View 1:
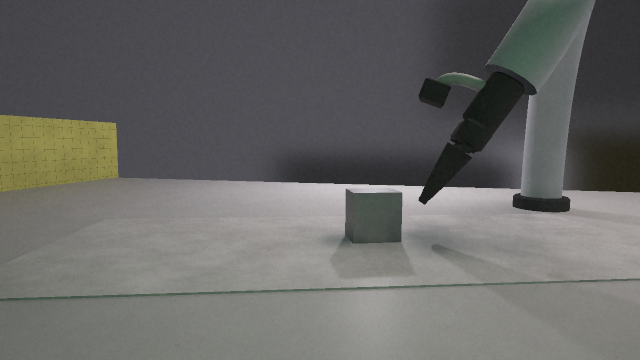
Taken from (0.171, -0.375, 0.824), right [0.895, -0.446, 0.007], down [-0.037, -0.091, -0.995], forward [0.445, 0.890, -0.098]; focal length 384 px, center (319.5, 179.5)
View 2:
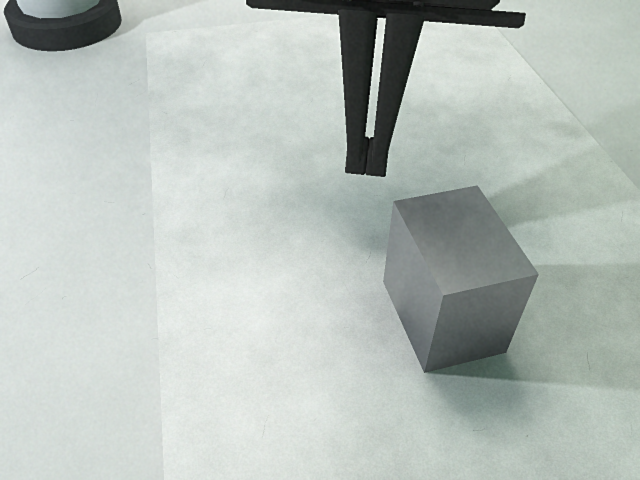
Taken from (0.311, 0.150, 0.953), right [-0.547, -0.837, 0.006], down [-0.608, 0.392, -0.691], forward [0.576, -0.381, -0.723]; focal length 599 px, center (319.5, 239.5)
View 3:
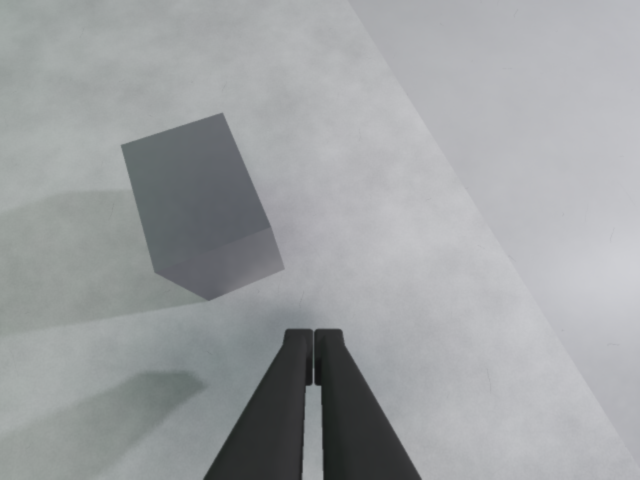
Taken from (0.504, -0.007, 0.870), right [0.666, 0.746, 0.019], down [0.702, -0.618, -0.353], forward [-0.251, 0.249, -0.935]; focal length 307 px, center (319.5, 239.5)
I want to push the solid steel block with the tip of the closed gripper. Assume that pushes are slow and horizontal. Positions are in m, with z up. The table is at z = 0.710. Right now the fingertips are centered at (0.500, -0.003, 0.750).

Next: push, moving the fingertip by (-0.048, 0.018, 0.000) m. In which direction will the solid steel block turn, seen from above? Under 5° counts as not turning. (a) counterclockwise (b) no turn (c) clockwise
a

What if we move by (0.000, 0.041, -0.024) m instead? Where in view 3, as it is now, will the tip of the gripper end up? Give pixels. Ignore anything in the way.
(378, 283)

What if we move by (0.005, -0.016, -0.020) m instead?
(293, 379)

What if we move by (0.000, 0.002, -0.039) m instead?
(317, 341)
